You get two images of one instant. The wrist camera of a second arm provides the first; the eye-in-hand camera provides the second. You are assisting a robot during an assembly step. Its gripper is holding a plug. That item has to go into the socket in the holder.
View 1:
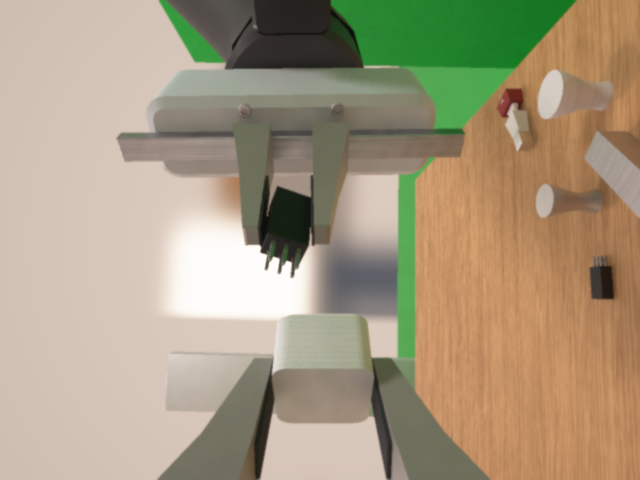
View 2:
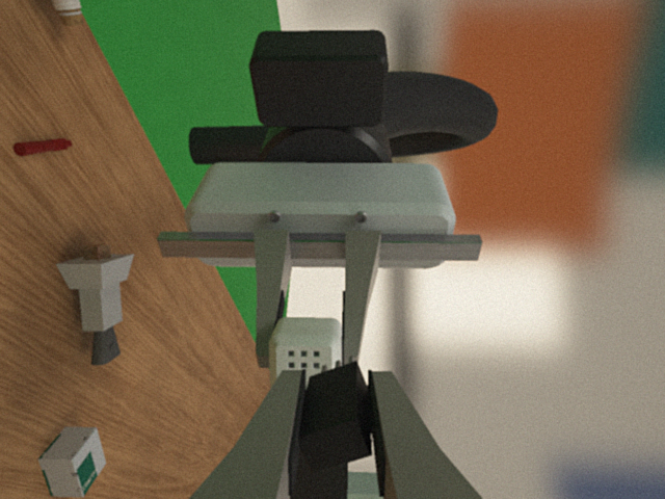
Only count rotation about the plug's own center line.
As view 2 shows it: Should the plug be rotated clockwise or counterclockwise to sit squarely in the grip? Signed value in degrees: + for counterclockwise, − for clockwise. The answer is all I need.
-22
